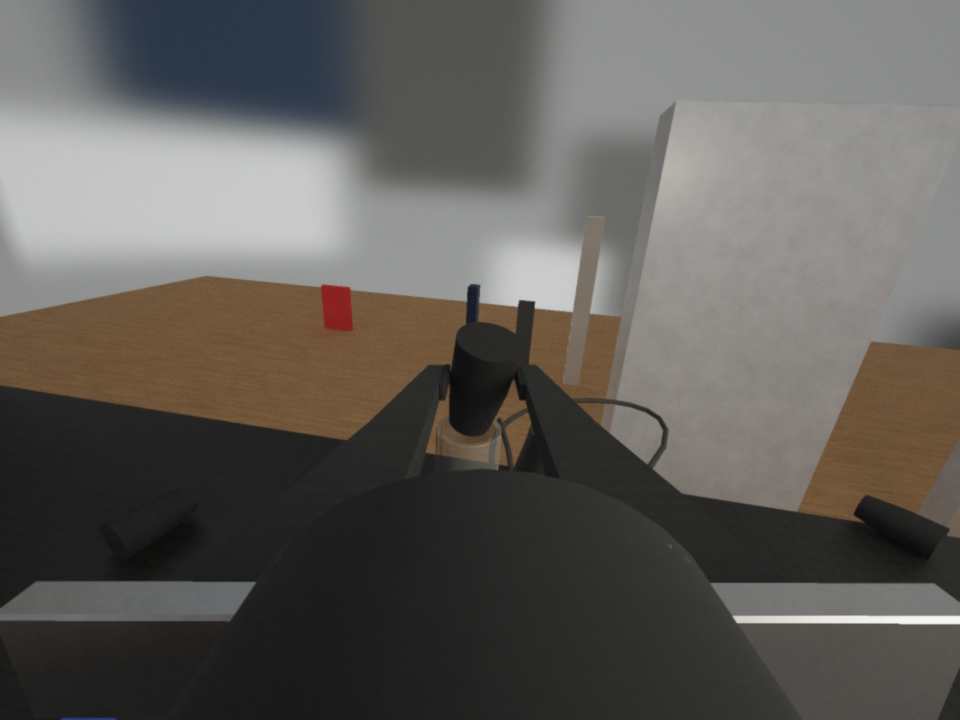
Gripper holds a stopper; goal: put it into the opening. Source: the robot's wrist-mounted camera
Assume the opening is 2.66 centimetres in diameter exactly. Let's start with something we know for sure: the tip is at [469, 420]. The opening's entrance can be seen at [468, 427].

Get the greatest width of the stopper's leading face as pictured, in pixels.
42 px
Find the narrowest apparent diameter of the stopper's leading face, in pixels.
30 px
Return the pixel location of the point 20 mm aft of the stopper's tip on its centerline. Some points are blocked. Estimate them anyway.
[478, 388]
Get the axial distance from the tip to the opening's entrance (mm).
6 mm
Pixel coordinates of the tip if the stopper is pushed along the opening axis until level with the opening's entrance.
[469, 431]
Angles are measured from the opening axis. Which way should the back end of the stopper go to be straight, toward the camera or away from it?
Away from the camera, by 15°.
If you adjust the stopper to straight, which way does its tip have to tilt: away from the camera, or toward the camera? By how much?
Toward the camera, 15 degrees
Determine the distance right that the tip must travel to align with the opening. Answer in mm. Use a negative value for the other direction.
0
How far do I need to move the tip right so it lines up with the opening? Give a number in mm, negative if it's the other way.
0
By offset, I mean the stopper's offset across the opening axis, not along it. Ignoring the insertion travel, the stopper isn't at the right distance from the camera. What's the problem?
It's too close to the camera.
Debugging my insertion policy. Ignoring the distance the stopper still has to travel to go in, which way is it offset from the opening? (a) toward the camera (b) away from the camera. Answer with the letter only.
a
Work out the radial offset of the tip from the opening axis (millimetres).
4 mm
